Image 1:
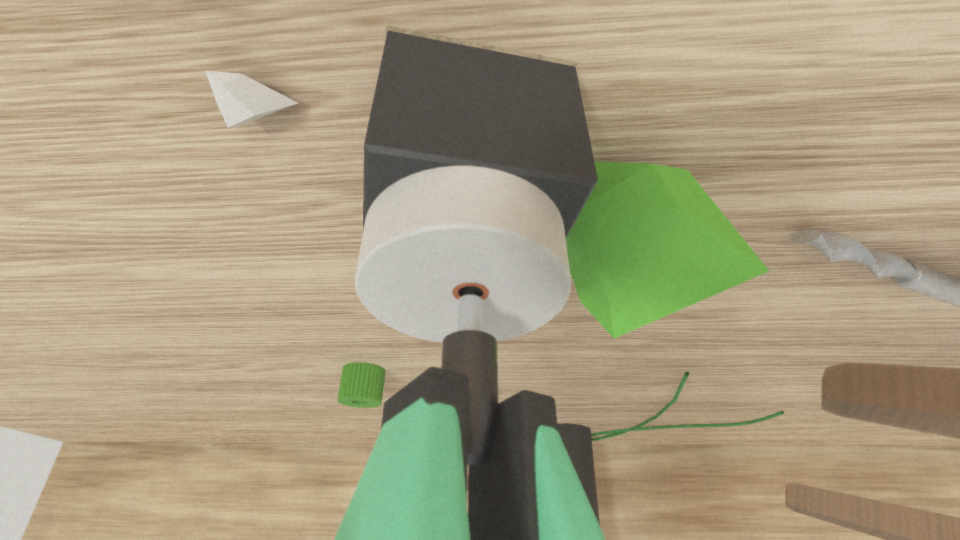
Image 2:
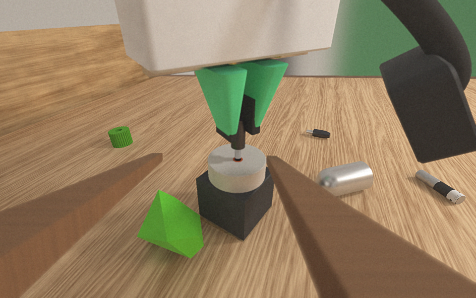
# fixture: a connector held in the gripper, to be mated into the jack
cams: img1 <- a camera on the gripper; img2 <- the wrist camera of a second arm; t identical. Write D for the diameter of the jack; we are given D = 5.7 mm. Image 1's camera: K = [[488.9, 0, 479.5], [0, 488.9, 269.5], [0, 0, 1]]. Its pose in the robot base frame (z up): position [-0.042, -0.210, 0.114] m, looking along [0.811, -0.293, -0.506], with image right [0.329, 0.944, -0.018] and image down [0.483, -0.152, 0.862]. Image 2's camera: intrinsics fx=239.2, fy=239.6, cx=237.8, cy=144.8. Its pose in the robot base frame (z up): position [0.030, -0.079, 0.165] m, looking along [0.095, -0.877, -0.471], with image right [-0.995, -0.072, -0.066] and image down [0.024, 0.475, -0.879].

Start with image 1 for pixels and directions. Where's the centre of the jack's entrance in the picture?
(470, 292)

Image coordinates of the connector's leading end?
(470, 298)

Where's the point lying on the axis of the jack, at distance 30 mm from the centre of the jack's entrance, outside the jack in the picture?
(469, 426)

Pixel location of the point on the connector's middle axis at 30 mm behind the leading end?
(468, 434)

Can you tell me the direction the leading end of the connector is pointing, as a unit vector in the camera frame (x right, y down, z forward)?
[0.00, -0.81, 0.58]

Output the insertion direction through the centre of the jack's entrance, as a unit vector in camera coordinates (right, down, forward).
[0.00, -0.81, 0.58]

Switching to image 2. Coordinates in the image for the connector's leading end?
(237, 157)

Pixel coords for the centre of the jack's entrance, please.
(237, 159)

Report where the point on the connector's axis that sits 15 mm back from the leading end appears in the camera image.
(238, 141)

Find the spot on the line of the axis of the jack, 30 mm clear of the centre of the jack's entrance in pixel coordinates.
(238, 126)

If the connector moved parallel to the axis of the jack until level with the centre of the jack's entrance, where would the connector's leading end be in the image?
(237, 159)

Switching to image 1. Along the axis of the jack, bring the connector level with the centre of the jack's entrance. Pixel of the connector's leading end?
(470, 292)

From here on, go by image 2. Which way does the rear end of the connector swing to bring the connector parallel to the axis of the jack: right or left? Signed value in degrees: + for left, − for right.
0.0

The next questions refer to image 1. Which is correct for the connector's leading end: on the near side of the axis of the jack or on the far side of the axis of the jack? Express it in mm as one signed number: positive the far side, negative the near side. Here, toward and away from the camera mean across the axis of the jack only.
0.0
